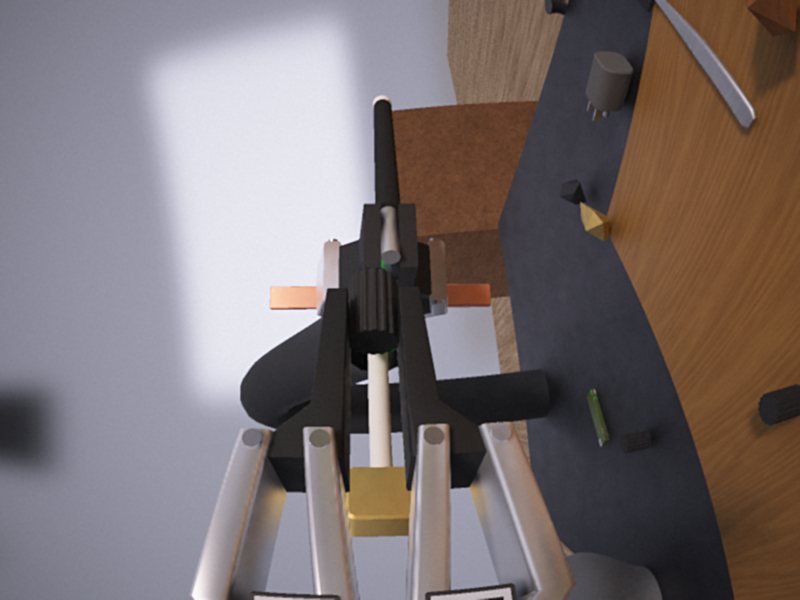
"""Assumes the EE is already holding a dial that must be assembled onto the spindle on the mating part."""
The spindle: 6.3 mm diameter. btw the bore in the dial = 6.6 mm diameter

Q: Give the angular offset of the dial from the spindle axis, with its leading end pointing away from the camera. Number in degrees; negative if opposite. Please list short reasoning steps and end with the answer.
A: Leading end at (373, 282)
20 mm back along its center line: (373, 337)
If it were straight, that would be at (374, 332)
The difference has a component of 5.0 px away from the camera
At about 2.12 px/mm, that's 5.0 / 2.12 = 2.4 mm
Its back end leans asin(2.4 / 20) = 7° that way, so its leading end points toward the camera
Final answer: -7
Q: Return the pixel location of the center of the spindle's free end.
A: (390, 257)
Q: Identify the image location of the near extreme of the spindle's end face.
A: (390, 250)
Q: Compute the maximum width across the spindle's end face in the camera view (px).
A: 19 px
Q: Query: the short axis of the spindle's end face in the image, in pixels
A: 14 px
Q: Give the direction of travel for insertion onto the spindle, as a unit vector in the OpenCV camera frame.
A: [-0.05, -0.74, 0.67]
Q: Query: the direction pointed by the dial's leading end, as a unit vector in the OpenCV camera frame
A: [-0.04, -0.82, 0.58]
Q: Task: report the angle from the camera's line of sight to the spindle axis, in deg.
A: 43°
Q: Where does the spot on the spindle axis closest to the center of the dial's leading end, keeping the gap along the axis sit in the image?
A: (392, 281)
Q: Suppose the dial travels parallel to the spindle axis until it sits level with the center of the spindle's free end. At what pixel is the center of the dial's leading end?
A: (372, 257)
